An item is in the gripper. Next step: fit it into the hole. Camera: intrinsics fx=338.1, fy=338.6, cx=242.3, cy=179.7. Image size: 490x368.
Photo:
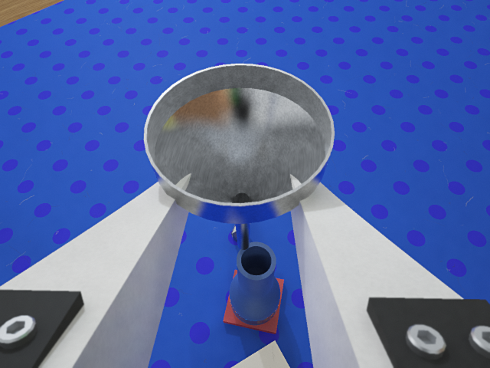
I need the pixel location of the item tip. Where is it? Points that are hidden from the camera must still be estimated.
[243, 244]

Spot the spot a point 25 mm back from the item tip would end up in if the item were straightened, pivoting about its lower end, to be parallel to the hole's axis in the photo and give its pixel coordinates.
[242, 222]

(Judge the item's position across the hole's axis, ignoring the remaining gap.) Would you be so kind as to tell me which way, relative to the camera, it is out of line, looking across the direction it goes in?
Away from the camera

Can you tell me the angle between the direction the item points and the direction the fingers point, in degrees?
59

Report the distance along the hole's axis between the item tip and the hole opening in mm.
2.4 mm

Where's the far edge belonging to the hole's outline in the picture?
[256, 246]

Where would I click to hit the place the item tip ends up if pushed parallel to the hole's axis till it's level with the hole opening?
[243, 246]

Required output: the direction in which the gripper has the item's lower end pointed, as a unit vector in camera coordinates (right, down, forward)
[0.02, 0.56, 0.83]

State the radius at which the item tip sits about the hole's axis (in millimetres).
10.1
